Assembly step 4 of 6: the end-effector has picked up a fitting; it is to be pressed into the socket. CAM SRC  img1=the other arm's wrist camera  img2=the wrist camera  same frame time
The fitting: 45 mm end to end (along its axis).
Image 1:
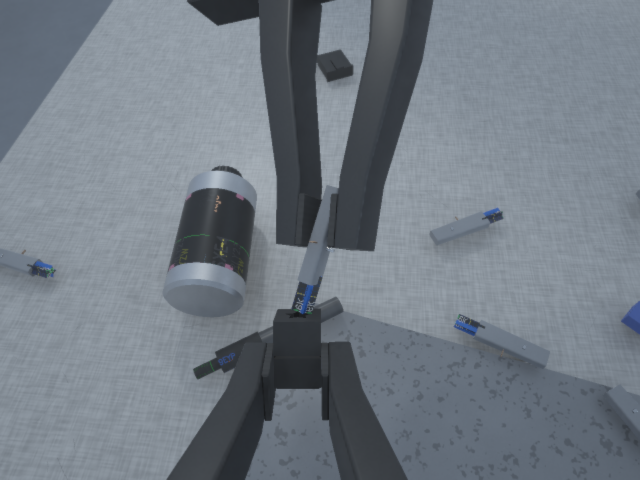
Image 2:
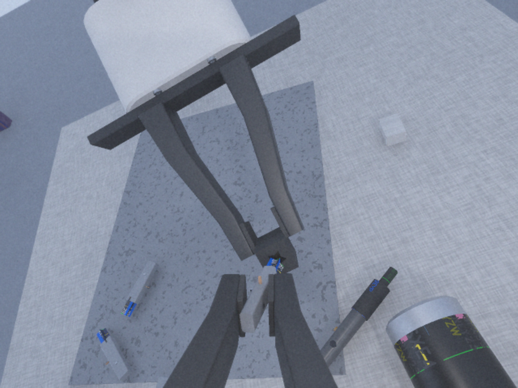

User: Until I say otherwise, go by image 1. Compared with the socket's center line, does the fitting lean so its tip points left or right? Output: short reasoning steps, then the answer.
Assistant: Tip at (300, 310)
30 mm back along its center line: (324, 230)
If it were straight, that would be at (299, 226)
The difference has a component of 25.0 px right
At about 2.86 px/mm, that's 25.0 / 2.86 = 8.7 mm
Its tail end leans asin(8.7 / 30) = 17° that way, so its tip points left
Answer: Left
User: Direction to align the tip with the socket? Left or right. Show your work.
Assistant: Tip at (300, 310), socket at (298, 314)
Gap along the axis ≈ 1.3 mm
Pushed straight in, it lands at (300, 314)
Its miss has a component of 2.9 px right
Scale that way ≈ 2.82 px/mm
Offset = 2.9 / 2.82 = 1.0 mm
Answer: Left
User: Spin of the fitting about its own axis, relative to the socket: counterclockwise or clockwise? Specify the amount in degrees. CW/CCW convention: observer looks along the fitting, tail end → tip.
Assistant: Clockwise, 23°
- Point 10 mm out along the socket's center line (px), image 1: (297, 287)
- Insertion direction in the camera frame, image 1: [0.01, 0.99, 0.11]
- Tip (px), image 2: (276, 263)
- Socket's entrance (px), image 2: (276, 260)
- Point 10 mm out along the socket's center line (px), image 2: (277, 268)
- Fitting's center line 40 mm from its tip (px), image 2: (251, 314)
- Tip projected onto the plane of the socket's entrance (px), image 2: (276, 262)
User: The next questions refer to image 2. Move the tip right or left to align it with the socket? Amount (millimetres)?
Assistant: Right, 0.4 mm
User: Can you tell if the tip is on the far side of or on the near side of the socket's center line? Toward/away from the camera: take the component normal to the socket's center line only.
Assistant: Far side
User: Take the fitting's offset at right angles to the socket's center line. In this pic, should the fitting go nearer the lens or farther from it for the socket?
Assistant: Nearer
